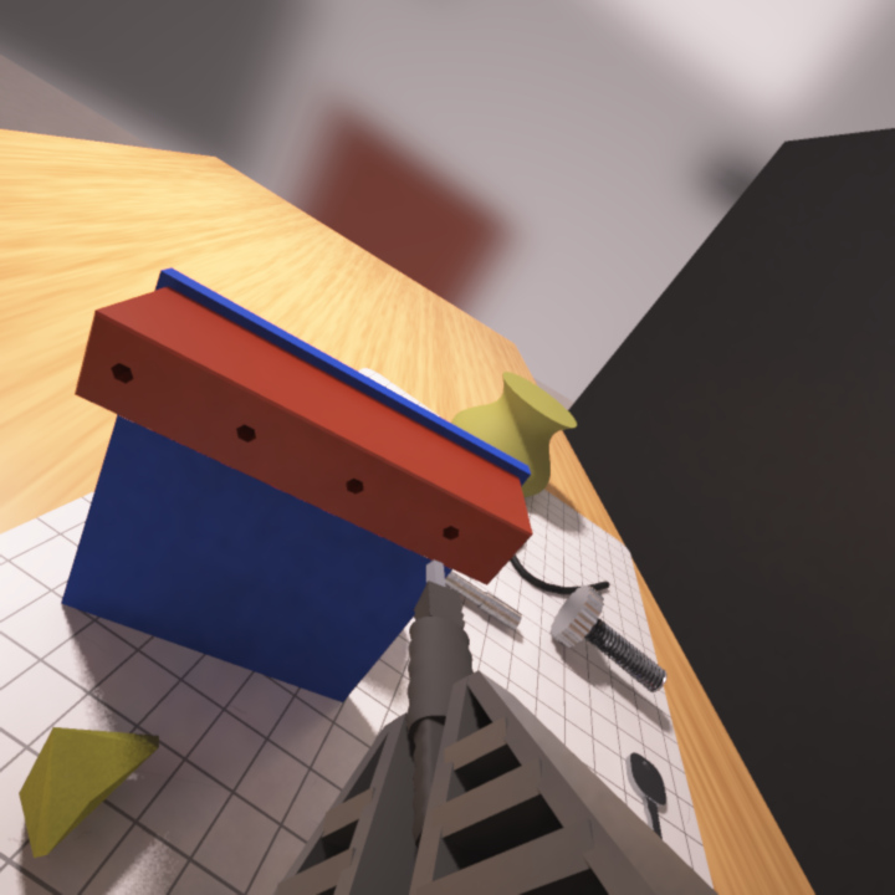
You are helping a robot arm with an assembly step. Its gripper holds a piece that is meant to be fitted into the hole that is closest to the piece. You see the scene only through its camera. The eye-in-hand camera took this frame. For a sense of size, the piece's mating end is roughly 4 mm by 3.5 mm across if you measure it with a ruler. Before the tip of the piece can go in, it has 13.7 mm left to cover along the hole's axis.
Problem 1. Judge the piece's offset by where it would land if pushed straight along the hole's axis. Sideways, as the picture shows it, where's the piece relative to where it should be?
Too far left
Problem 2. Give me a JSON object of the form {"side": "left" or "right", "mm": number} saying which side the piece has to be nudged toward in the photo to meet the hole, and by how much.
{"side": "right", "mm": 3.4}
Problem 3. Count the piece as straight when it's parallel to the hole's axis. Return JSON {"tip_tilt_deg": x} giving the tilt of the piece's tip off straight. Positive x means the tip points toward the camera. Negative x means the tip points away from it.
{"tip_tilt_deg": -14.3}
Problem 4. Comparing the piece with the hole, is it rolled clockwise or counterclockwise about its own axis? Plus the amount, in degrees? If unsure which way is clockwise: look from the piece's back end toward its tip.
6.2 degrees counterclockwise
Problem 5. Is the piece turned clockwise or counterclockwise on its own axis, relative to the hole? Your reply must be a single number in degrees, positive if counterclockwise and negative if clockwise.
6.2
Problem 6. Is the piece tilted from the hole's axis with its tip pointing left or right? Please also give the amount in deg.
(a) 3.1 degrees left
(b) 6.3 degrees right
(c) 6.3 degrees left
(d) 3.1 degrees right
a
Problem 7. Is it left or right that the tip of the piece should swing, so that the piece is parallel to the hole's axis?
Right
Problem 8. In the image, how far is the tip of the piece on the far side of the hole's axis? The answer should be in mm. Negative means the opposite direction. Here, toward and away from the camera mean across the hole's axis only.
-2.1
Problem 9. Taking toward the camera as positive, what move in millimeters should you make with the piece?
-2.1 mm
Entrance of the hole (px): (450, 533)
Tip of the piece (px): (435, 567)
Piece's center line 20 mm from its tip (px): (439, 629)
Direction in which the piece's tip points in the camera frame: [-0.06, -0.25, 0.97]
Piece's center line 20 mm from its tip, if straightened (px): (432, 653)
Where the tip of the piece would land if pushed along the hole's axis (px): (436, 525)
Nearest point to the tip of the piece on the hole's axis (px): (451, 575)
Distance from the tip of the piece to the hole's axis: 4.0 mm
